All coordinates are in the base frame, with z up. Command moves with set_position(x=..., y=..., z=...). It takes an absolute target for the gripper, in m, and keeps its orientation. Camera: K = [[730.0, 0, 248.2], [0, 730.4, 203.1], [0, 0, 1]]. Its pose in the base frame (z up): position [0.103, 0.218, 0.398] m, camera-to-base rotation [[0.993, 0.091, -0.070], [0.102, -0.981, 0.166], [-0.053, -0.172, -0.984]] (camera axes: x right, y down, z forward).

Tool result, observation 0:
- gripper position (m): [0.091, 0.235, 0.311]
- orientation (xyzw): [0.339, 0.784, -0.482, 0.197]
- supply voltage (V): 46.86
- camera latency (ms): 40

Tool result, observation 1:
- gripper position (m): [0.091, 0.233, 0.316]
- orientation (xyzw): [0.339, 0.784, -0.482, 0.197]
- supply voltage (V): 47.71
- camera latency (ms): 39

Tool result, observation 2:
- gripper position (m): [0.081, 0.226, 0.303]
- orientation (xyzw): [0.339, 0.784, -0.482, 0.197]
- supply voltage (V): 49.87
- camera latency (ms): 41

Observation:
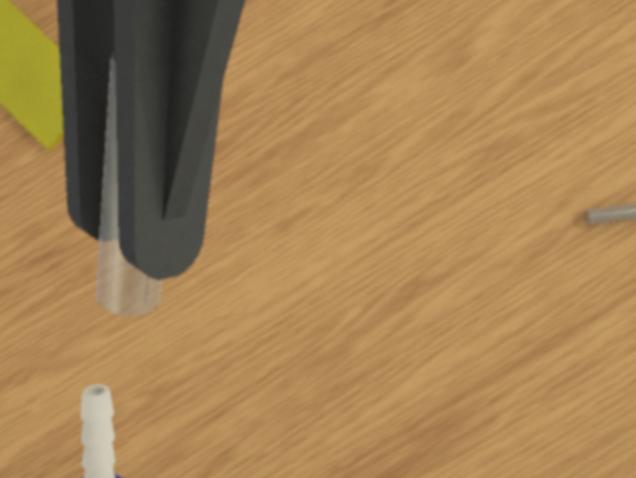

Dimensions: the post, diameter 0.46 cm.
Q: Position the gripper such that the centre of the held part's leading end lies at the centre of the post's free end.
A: set_position(x=0.078, y=0.213, z=0.302)
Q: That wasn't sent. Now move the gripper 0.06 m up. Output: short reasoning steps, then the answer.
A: Now at [0.081, 0.226, 0.303]
Move by [0.000, 0.000, 0.060]
x: 0.081 + 0.000 = 0.081
y: 0.226 + 0.000 = 0.226
z: 0.303 + 0.060 = 0.363
Final answer: set_position(x=0.081, y=0.226, z=0.363)
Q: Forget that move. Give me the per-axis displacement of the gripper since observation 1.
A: [-0.010, -0.007, -0.013]
